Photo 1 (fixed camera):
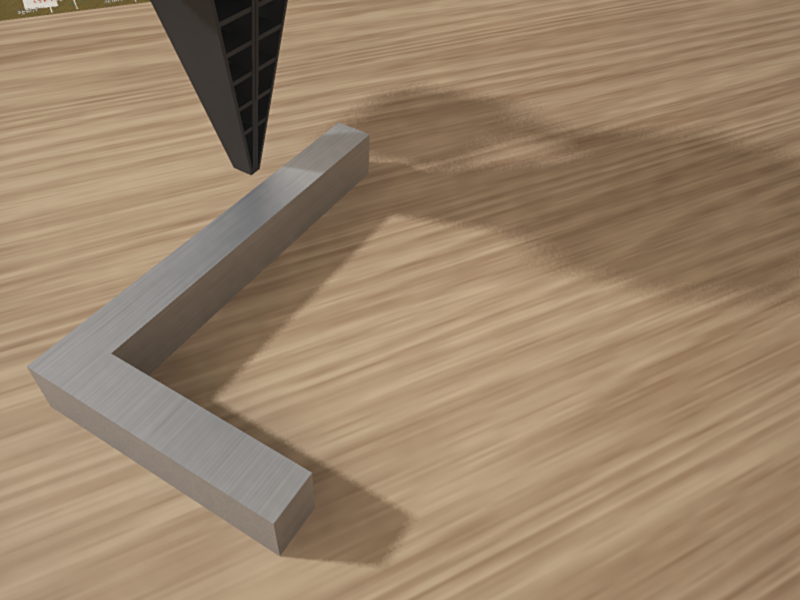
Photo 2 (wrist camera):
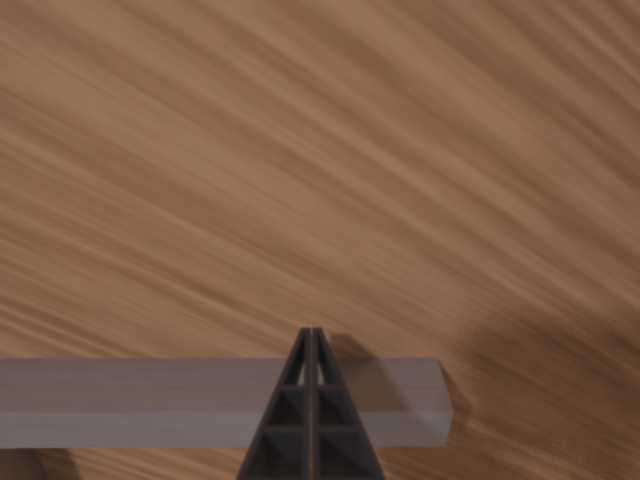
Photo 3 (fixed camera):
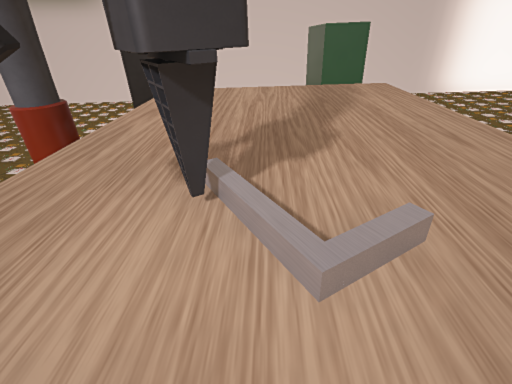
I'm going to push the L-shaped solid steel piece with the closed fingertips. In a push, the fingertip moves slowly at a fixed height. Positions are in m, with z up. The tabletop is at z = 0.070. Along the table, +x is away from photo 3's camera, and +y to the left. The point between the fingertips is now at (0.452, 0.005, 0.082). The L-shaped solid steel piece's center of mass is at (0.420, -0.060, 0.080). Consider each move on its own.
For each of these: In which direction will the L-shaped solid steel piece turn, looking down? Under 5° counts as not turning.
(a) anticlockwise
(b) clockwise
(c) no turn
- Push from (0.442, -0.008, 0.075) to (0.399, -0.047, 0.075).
c
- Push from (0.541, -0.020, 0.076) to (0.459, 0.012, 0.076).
a
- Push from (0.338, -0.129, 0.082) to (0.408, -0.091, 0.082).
a
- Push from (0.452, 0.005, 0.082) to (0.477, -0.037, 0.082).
b
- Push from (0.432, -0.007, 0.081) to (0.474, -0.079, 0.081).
b
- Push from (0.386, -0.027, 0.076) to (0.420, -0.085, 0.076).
a
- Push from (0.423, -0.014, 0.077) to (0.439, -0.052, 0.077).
b
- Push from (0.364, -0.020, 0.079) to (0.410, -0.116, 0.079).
a
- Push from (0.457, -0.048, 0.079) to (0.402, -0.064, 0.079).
c
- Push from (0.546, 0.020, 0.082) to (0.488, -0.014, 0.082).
c
